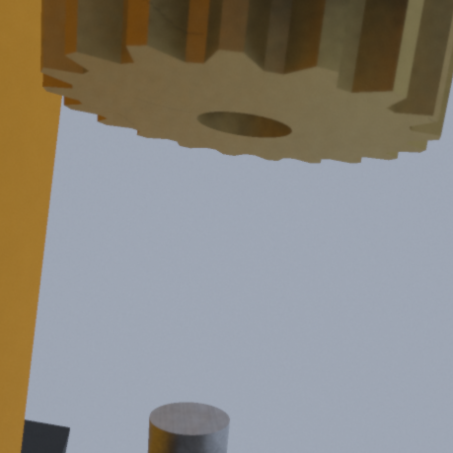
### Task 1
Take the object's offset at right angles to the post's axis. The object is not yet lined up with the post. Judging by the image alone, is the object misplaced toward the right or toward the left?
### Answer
Toward the right
